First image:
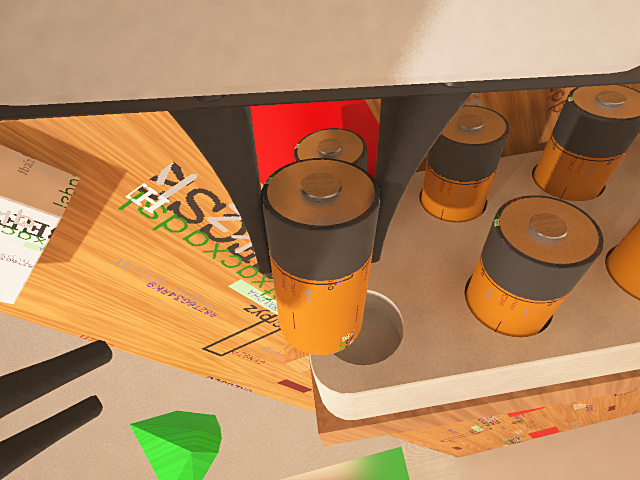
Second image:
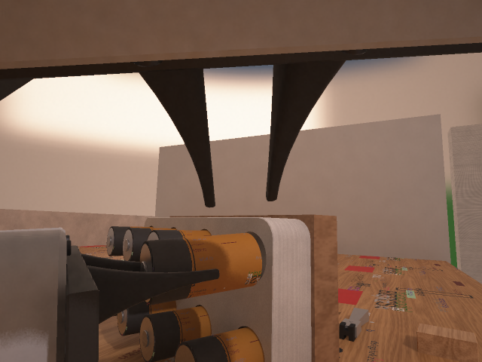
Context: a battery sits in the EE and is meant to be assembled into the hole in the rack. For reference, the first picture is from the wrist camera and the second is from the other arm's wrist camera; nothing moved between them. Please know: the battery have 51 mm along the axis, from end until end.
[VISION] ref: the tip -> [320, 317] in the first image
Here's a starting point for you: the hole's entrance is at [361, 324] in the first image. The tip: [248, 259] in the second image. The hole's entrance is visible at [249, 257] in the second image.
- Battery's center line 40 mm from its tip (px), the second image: [169, 269]
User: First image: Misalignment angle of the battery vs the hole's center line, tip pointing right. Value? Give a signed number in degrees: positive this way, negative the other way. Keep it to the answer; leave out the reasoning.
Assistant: -6
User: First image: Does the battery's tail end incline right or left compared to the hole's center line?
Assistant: Right
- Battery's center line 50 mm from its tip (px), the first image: [320, 189]
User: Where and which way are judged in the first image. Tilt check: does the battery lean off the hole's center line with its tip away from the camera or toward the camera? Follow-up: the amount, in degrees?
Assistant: Toward, 5°
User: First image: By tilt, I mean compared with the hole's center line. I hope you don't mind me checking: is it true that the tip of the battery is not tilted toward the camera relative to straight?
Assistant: No
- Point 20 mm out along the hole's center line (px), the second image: [219, 258]
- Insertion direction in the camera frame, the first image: [0.11, 0.64, 0.76]
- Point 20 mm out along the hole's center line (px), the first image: [360, 293]
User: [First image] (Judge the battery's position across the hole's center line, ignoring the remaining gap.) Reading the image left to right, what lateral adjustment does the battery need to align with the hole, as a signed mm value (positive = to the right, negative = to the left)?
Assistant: +13.1 mm
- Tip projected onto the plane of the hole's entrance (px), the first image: [324, 333]
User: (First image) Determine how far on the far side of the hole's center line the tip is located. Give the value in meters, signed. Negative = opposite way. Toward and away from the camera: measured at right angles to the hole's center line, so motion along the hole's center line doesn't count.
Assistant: -0.0017
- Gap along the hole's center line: 0.0115 m
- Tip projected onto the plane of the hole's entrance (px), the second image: [265, 258]
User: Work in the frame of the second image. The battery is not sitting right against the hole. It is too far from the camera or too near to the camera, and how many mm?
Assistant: Too near to the camera, by 13.1 mm.
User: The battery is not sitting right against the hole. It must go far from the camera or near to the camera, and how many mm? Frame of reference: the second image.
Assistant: Far from the camera, by 13.1 mm.
